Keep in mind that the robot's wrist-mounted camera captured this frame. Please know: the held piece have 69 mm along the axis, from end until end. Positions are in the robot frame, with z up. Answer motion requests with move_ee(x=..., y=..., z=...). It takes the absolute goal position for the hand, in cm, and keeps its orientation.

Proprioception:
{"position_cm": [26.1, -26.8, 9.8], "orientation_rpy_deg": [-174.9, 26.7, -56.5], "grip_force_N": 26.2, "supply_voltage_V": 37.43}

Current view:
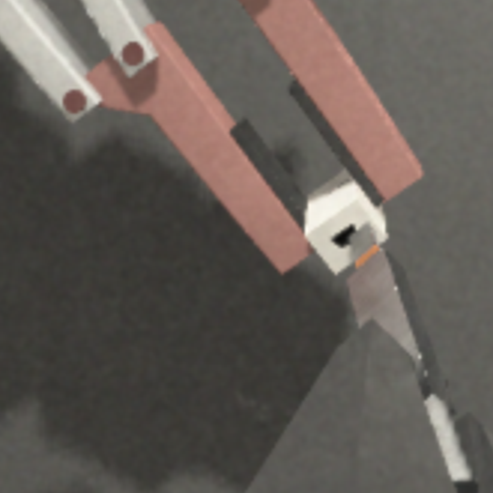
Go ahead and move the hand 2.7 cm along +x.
move_ee(x=28.8, y=-26.8, z=9.8)
